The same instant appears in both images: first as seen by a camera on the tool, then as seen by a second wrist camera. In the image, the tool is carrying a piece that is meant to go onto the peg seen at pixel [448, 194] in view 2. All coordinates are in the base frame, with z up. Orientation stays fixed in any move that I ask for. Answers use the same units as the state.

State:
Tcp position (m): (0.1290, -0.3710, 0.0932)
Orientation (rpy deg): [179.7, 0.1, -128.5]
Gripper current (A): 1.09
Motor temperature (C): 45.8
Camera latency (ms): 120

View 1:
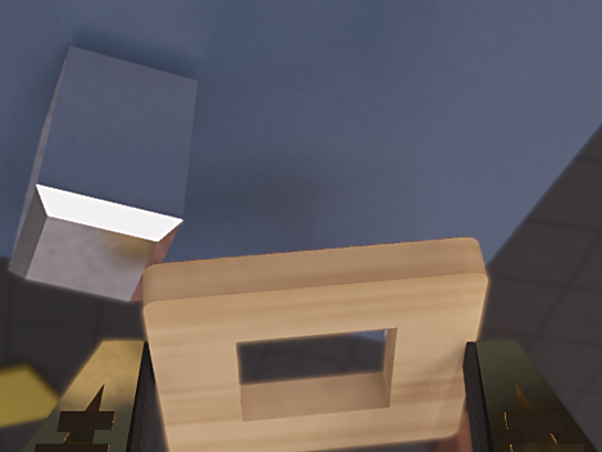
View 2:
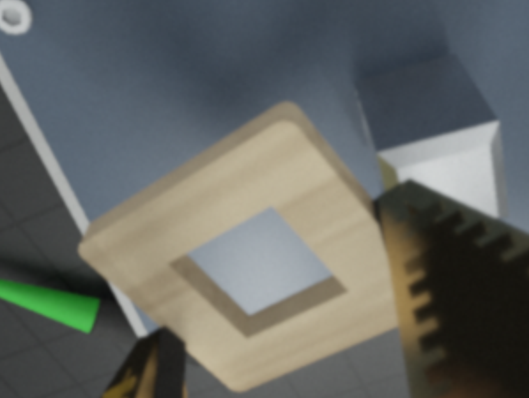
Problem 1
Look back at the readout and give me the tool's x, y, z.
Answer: (0.1290, -0.3710, 0.0932)
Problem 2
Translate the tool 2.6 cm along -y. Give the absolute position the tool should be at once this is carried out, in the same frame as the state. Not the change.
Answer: (0.1290, -0.3970, 0.0932)
